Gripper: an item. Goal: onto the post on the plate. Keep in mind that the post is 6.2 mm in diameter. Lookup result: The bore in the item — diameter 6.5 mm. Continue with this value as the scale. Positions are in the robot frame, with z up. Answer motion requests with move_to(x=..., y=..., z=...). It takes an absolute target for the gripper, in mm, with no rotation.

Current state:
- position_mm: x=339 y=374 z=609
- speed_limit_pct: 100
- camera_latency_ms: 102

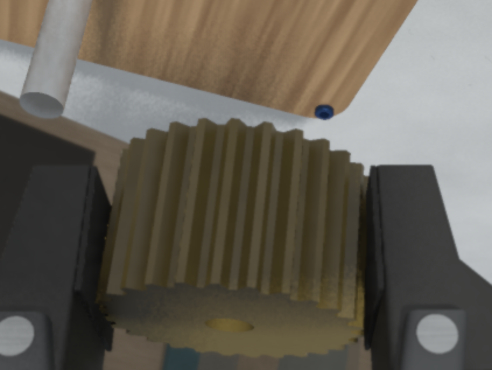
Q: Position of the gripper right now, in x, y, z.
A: x=339 y=374 z=609
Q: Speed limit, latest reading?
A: 100%
